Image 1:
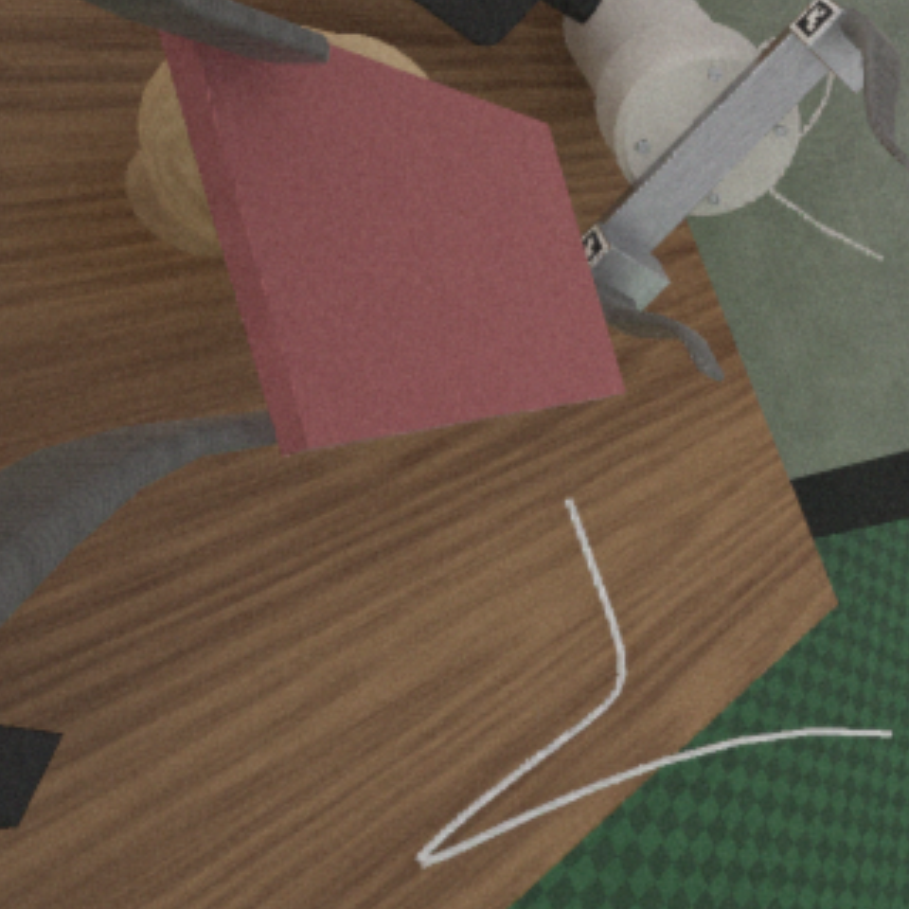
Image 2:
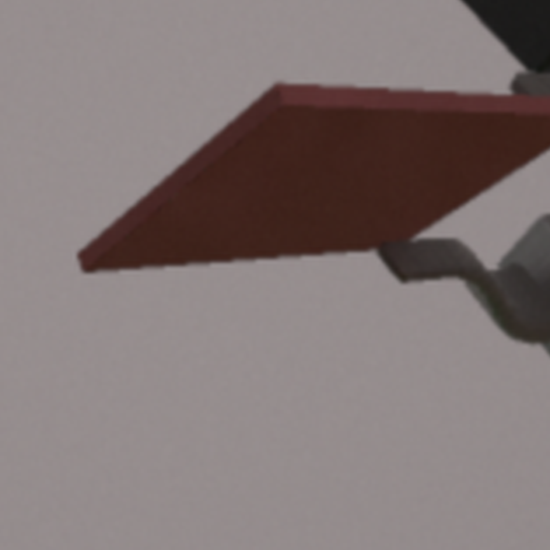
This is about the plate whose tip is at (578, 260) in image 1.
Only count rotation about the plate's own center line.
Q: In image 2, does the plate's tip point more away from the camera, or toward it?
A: Toward
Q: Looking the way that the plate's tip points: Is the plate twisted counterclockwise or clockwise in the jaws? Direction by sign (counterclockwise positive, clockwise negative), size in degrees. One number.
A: +16
